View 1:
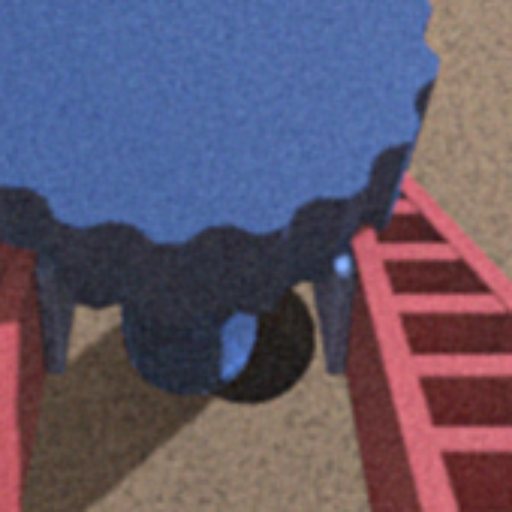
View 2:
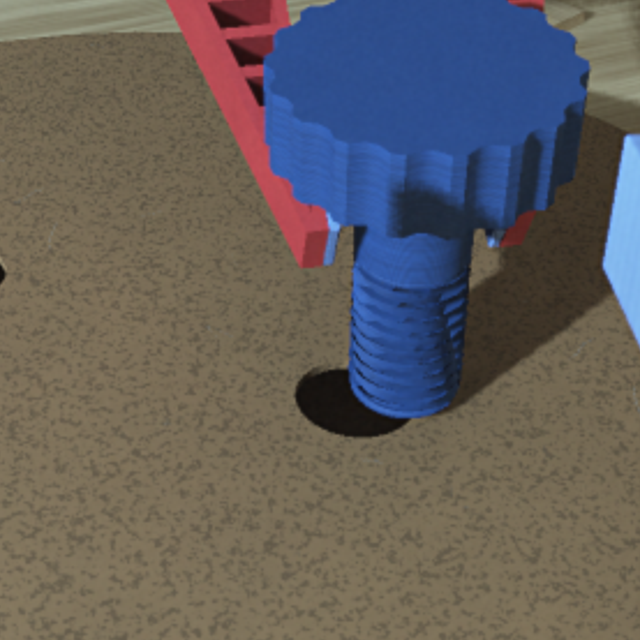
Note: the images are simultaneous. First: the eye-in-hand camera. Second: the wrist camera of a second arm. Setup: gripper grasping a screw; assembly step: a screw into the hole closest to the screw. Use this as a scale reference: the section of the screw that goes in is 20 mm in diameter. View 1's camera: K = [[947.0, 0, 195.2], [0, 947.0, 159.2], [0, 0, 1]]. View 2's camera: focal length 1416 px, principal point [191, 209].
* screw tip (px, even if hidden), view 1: [188, 336]
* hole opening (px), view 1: [246, 335]
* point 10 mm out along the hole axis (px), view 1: [244, 311]
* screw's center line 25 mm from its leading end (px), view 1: [186, 251]
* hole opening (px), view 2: [355, 397]
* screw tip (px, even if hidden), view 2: [403, 381]
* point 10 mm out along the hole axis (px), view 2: [359, 352]
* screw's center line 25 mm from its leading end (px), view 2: [410, 274]
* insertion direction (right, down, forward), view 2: [-0.01, 0.85, 0.53]
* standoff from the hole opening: 2.4 mm
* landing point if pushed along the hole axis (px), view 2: [402, 392]
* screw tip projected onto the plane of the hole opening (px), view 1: [189, 342]
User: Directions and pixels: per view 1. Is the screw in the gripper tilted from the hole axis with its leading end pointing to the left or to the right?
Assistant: left
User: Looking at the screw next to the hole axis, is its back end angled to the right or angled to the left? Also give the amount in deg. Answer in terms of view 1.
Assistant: 5° right
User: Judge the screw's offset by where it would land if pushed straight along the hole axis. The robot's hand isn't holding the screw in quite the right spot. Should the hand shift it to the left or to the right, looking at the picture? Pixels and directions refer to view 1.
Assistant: It should shift it to the right.
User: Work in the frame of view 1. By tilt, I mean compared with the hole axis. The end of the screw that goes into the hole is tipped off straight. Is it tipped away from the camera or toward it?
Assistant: toward
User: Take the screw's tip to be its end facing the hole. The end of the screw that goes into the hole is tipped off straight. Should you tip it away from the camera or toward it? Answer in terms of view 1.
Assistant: away
